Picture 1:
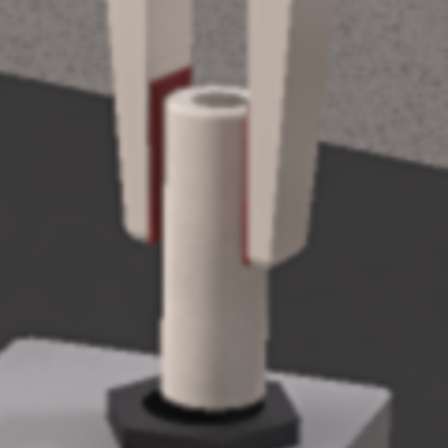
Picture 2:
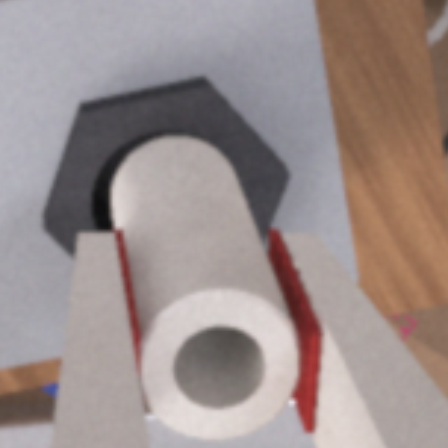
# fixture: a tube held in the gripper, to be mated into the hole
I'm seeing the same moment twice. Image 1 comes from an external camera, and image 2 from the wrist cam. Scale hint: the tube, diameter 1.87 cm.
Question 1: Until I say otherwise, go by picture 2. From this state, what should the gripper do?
Shift the tube 2 mm left and 1 mm farther from the camera. Then guide it straight in.
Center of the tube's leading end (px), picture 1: (213, 389)
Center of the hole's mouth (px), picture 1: (203, 403)
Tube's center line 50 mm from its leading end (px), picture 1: (218, 129)
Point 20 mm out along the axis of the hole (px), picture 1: (205, 301)
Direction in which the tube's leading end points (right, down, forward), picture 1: [-0.07, 0.94, 0.35]
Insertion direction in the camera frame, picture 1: [-0.07, 0.93, 0.35]
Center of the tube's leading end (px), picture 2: (175, 196)
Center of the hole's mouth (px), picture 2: (165, 202)
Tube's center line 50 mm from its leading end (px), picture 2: (214, 346)
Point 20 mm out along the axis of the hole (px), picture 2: (179, 253)
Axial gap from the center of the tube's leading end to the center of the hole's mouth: 2 mm
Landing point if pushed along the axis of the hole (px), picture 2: (173, 191)
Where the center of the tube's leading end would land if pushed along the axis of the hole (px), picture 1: (213, 402)
